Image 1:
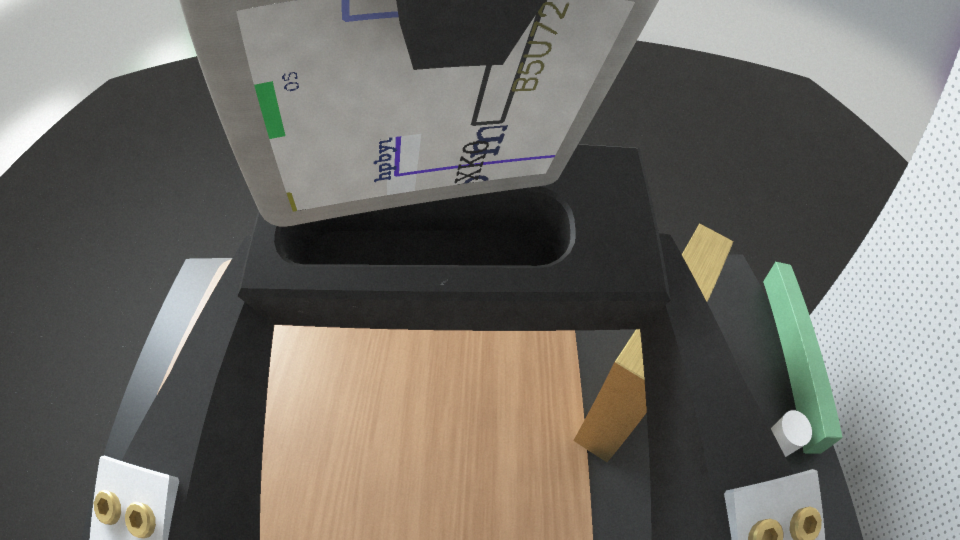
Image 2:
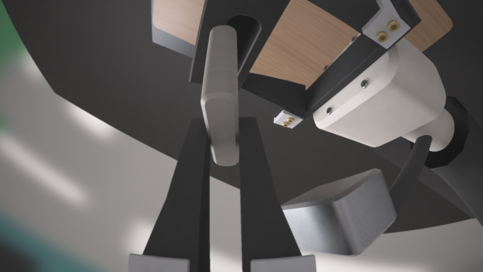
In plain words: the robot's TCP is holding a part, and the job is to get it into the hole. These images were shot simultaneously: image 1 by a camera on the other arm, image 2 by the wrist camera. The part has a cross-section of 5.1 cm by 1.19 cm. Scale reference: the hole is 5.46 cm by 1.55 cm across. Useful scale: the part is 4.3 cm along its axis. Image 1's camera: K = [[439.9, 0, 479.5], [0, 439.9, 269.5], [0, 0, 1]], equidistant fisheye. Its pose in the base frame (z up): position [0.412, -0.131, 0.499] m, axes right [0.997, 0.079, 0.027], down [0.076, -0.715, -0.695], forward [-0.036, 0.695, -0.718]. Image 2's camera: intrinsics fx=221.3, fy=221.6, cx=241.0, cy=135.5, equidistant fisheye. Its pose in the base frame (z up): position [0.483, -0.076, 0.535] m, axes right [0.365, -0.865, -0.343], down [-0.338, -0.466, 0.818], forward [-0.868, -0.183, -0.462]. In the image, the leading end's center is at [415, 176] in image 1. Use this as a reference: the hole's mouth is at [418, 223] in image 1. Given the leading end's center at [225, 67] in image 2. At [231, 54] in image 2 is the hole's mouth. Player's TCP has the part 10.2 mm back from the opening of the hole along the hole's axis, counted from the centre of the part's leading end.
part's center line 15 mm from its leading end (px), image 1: [422, 112]
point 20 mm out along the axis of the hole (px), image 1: [401, 152]
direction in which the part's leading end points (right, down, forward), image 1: [-0.19, 0.40, 0.90]
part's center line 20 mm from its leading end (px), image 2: [224, 96]
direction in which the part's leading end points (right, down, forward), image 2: [-0.03, -0.85, 0.53]
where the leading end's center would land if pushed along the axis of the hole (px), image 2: [226, 53]
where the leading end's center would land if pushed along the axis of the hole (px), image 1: [422, 210]
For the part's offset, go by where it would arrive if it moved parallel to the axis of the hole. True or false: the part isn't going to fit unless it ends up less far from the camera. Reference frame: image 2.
False
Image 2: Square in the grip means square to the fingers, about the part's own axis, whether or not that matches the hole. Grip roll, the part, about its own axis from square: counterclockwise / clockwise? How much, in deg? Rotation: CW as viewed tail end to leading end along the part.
0°
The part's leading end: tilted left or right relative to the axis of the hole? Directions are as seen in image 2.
left
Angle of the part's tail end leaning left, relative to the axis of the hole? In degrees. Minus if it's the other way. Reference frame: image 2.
-2
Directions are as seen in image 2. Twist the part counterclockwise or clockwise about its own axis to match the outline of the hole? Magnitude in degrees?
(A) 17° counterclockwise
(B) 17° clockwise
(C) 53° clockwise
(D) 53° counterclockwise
B
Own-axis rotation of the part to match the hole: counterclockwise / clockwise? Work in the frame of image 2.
clockwise
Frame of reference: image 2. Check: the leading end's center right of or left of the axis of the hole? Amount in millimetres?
2.8 mm left
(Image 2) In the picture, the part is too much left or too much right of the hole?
Too much left
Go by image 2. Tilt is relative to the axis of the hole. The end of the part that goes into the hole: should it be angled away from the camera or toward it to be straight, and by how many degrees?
Toward the camera, 11°
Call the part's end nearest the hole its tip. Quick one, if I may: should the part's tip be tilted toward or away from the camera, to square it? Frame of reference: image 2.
Toward
